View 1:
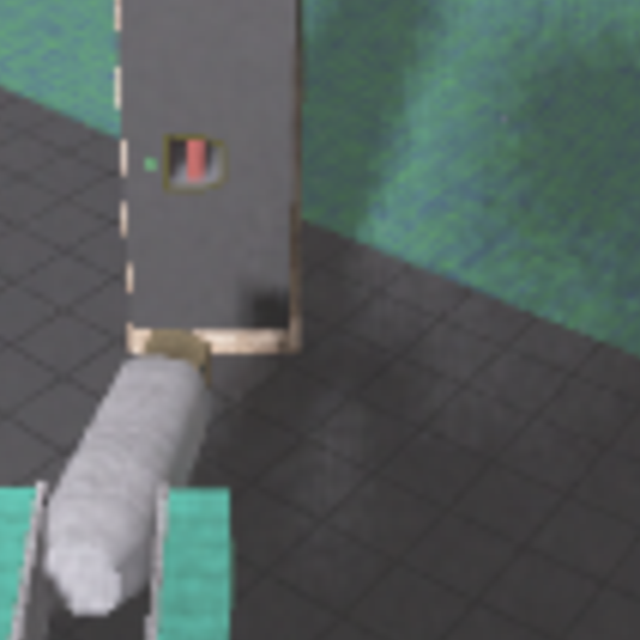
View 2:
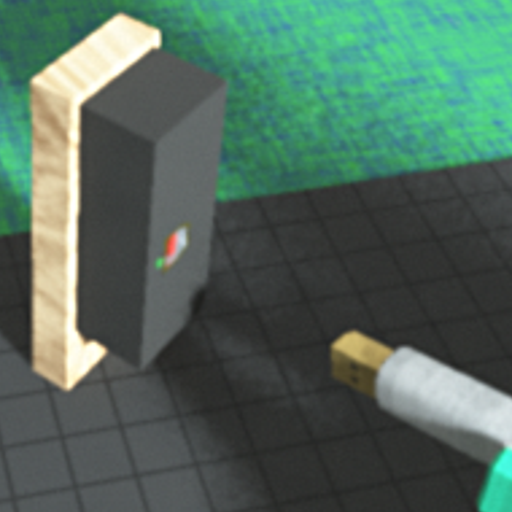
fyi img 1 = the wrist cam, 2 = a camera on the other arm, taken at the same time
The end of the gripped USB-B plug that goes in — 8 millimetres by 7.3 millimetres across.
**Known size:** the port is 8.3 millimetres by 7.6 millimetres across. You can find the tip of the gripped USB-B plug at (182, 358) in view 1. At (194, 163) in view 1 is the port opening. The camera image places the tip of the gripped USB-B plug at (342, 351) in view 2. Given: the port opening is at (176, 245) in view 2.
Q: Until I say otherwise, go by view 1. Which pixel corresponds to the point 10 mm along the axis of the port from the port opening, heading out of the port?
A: (191, 198)
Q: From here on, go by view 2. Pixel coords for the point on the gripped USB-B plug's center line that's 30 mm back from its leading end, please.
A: (471, 417)
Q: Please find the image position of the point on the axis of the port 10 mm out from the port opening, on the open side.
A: (215, 266)
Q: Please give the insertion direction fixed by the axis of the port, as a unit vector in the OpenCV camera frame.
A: [-0.79, -0.41, 0.46]
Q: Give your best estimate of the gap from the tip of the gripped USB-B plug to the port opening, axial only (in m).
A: 0.041 m
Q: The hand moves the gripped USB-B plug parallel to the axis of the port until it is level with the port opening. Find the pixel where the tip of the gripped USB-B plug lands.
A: (174, 259)
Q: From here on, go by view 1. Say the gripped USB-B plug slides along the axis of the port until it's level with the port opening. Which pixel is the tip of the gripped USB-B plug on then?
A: (194, 187)
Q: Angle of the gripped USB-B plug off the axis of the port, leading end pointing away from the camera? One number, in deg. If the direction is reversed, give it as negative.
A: 12
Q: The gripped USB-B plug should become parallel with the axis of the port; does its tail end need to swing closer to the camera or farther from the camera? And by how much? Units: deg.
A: farther, 12°
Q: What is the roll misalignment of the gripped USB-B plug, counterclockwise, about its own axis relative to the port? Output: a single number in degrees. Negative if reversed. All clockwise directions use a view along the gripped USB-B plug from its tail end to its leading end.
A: 0
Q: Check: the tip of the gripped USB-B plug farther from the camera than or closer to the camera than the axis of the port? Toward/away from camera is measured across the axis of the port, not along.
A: farther
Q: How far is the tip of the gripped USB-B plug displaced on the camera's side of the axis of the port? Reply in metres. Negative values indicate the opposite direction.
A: -0.004
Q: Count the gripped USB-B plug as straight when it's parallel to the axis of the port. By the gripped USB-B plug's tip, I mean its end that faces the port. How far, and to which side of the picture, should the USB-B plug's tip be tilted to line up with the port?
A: 9° to the left
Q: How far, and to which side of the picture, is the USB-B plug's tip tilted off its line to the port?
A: 9° to the right
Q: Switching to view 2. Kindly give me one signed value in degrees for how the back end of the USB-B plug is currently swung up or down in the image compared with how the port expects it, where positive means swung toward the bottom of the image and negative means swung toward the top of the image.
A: -2°
